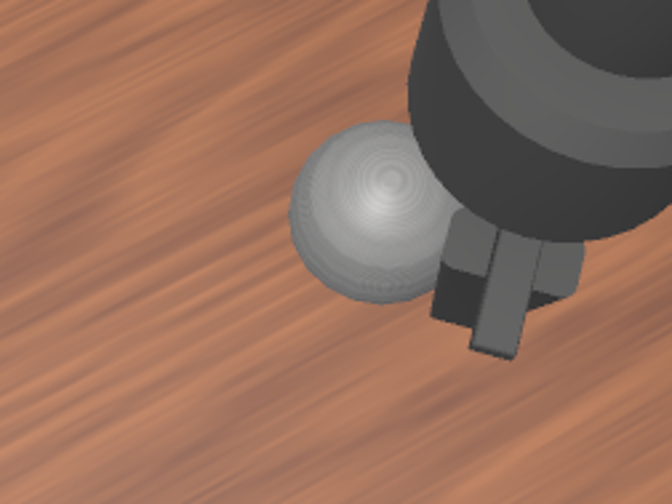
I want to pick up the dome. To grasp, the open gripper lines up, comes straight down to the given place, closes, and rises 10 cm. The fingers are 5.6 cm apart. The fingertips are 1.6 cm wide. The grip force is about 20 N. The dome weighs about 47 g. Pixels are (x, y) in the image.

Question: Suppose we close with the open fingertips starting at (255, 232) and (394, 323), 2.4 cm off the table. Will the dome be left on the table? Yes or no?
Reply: Yes
